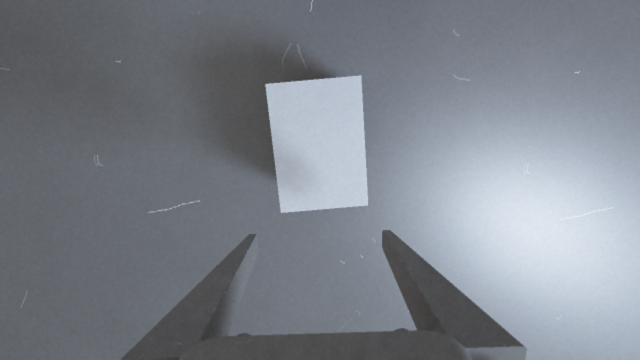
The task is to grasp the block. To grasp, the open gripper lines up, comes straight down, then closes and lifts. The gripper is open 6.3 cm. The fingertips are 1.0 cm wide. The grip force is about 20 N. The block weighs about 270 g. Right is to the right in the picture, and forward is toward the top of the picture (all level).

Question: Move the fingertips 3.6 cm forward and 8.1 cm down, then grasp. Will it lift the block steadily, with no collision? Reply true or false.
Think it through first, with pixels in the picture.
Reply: Open fingertips: (275, 150) and (361, 148)
Their height above the table: 3.0 cm
Way in: clear.
The fingers overlap it by 3.9 cm from their tips.
Width at the pads: 5.5 cm
Once gripped, the pads press on it head-on.
Weight: about 270 g
Center of mass: (318, 141), 0.7 cm horizontally from the middle of where it's gripped
The pads can hold that.
Answer: true
